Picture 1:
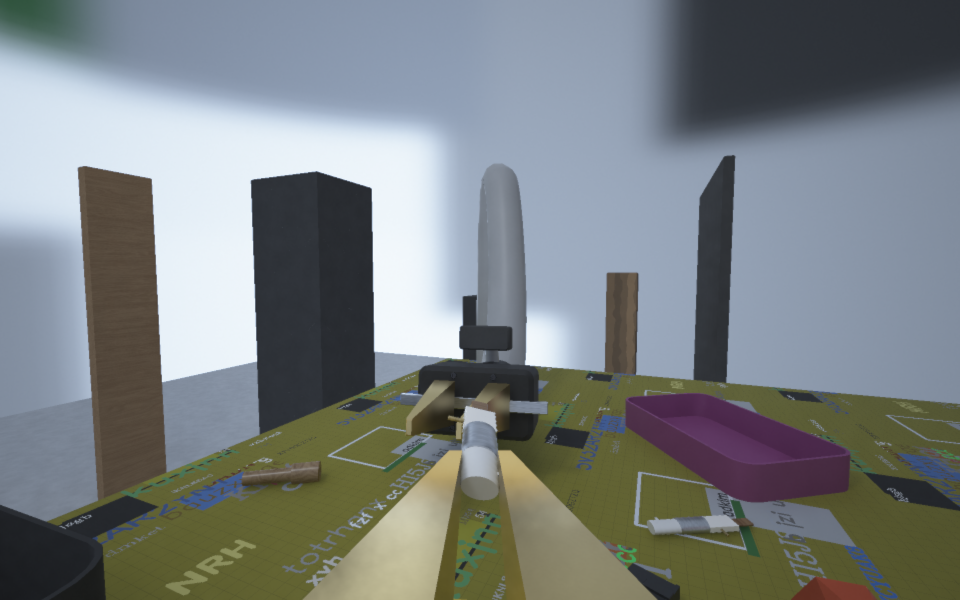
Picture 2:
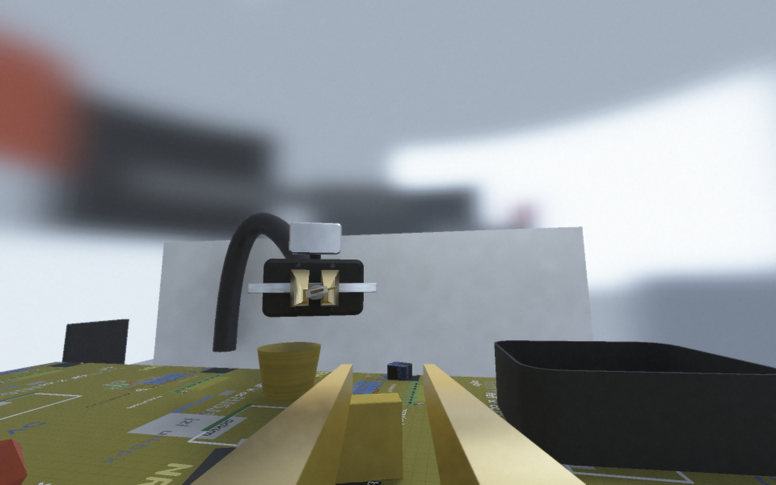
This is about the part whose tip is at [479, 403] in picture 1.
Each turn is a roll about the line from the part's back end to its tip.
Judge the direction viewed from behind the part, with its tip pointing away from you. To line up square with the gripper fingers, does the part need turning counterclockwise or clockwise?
Counterclockwise

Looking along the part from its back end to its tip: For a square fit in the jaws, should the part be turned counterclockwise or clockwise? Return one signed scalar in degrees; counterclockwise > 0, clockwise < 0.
+13.7
